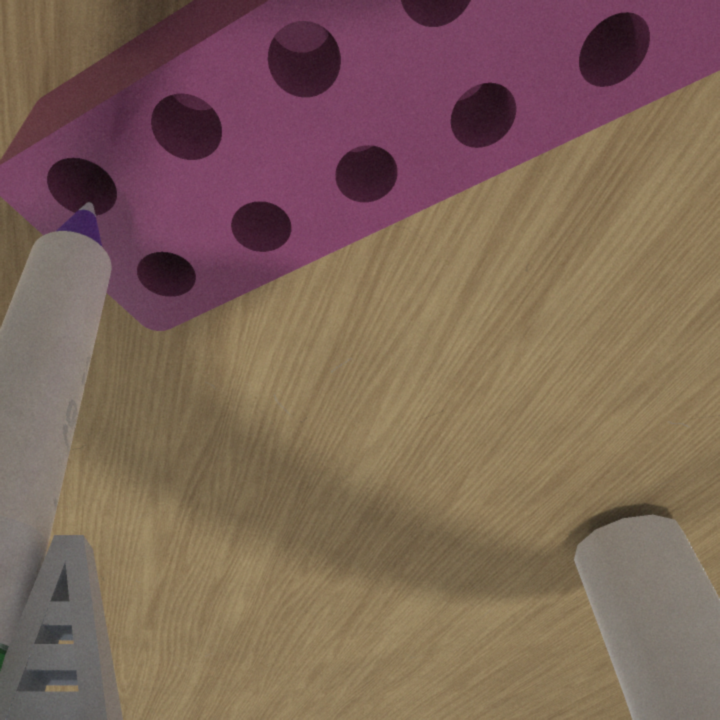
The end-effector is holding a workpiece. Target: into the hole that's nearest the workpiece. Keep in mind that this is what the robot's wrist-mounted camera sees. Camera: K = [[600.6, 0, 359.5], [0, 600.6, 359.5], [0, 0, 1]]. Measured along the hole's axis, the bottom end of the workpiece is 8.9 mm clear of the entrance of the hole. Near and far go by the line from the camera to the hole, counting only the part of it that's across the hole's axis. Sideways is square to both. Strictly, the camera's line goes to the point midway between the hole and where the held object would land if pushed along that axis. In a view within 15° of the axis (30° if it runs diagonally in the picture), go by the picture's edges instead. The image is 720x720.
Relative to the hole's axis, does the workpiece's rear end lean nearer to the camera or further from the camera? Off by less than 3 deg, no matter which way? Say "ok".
ok

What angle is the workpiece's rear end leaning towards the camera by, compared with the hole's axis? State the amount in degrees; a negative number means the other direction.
2

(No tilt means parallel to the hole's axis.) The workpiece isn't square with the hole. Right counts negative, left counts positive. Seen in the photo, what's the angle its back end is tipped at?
-2°

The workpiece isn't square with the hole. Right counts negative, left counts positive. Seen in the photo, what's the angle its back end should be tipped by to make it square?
2°

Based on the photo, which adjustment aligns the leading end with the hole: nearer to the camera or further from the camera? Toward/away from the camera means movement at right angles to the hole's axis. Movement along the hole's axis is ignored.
Further

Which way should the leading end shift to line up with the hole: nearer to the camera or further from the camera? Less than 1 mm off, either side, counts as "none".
Further
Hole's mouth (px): x=82, y=188
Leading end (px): x=89, y=205
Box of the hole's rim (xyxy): [47, 157, 116, 215]
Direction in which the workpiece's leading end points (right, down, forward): [-0.14, -0.71, 0.68]
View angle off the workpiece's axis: 34 deg
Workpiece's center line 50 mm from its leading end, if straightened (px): x=25, y=375
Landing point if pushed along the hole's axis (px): x=97, y=183
